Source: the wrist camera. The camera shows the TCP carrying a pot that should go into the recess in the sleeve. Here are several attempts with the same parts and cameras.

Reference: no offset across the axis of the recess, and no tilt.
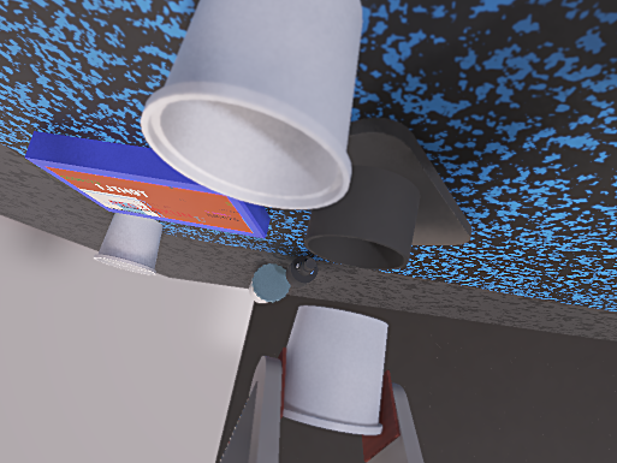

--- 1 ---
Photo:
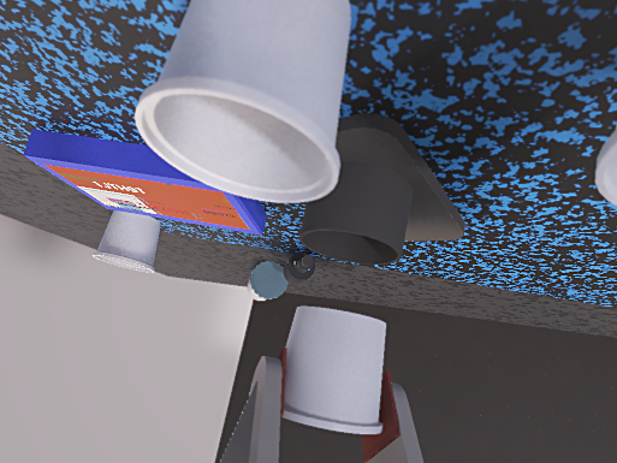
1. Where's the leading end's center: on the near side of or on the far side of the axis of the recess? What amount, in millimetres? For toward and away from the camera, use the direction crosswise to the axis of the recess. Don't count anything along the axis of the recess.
near side, 1.9 mm
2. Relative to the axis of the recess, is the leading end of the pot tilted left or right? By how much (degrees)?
left, 1°
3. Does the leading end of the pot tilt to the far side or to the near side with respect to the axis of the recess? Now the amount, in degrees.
0°
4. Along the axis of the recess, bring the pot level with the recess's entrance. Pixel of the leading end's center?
(354, 248)
